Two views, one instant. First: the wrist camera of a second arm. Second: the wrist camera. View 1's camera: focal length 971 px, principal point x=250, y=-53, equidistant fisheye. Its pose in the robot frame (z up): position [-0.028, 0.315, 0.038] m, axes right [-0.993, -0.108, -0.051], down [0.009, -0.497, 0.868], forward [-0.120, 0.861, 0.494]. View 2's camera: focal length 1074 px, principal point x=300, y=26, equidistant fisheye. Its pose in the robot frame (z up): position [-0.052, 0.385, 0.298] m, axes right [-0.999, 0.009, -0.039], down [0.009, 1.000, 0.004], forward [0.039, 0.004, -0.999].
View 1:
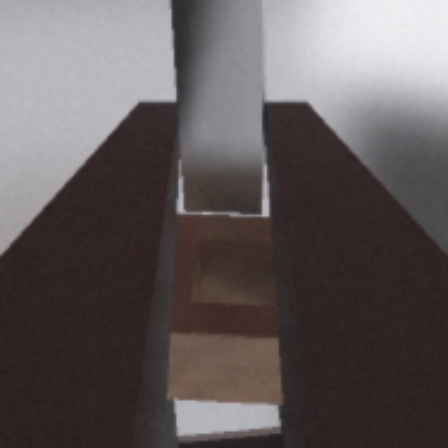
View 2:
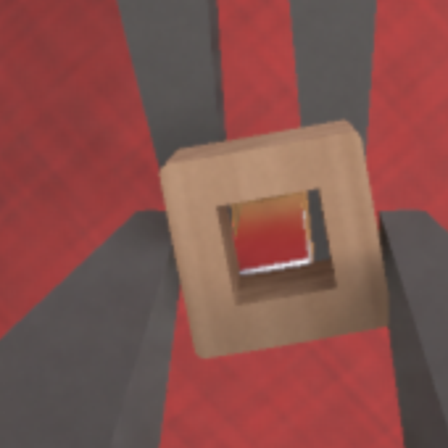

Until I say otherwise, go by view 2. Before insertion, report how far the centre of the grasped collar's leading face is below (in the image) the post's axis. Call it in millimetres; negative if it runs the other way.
-13.4
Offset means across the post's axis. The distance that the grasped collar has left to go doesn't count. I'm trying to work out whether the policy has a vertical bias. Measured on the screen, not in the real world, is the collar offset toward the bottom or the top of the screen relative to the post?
Top
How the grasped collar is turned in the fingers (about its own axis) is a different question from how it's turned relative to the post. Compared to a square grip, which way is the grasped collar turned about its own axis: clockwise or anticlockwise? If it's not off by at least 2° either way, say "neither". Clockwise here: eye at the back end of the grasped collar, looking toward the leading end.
Anticlockwise
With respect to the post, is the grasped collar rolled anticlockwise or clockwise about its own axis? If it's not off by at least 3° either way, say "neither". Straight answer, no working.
neither
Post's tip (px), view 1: x=226, y=194
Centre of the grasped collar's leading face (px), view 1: x=237, y=271
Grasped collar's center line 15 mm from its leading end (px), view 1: x=238, y=331
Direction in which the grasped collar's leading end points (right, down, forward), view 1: [-0.01, -0.87, -0.49]
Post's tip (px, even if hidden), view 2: x=275, y=308
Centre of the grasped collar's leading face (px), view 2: x=277, y=222
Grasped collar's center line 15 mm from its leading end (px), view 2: x=277, y=243
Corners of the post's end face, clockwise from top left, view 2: x=241, y=285, x=299, y=275, x=309, y=330, x=252, y=340
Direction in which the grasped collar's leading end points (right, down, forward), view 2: [-0.02, 0.01, 1.00]
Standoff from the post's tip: 3.7 mm
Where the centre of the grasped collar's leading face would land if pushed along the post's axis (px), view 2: x=277, y=218
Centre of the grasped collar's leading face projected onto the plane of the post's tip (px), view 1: x=236, y=255
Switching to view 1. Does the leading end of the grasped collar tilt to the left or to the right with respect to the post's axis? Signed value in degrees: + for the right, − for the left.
0
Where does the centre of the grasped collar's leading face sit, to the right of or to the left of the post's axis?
Right
